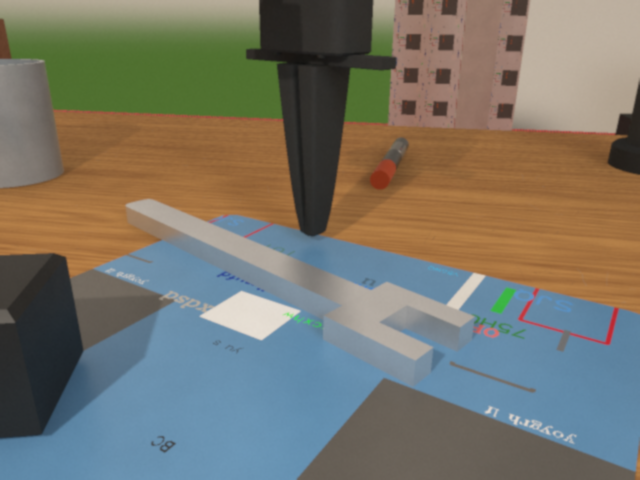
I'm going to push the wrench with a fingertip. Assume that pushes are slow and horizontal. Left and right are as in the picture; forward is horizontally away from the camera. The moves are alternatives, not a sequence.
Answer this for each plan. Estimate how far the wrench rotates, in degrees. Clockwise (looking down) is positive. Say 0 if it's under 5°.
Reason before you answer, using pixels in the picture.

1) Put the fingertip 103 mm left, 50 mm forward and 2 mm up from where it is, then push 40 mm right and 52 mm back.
Center of mass: [264, 267]
Path: [168, 203] to [211, 230]
The line of the push goes through the center of mass.
That leaves almost no lever to turn it.
Answer: 0

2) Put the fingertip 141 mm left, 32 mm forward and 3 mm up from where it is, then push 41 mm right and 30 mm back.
Center of mass: [264, 267]
Path: [105, 210] to [153, 226]
Looking along the push, its line passes 1 mm right of the center of mass.
That leaves almost no lever to turn it.
Answer: 0

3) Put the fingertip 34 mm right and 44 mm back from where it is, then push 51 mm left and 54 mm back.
Center of mass: [264, 267]
Path: [374, 263] to [273, 311]
Looking along the push, its line passes 38 mm left of the center of mass.
Pushing on the left turns it clockwise.
Answer: 19

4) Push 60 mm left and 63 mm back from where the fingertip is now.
Center of mass: [264, 267]
Path: [313, 233] to [195, 277]
Looking along the push, its line passes 17 mm right of the center of mass.
Pushing on the right turns it counterclockwise.
Answer: -24

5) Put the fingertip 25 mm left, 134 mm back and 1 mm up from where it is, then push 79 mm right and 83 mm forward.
Center of mass: [264, 267]
Path: [244, 356] to [411, 267]
Looking along the push, its line passes 57 mm right of the center of mass.
Pushing on the right turns it counterclockwise.
Answer: -29

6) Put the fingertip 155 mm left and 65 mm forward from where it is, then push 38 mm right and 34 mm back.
Center of mass: [264, 267]
Path: [104, 199] to [142, 215]
Looking along the push, its line passes 1 mm left of the center of mass.
That leaves almost no lever to turn it.
Answer: 0
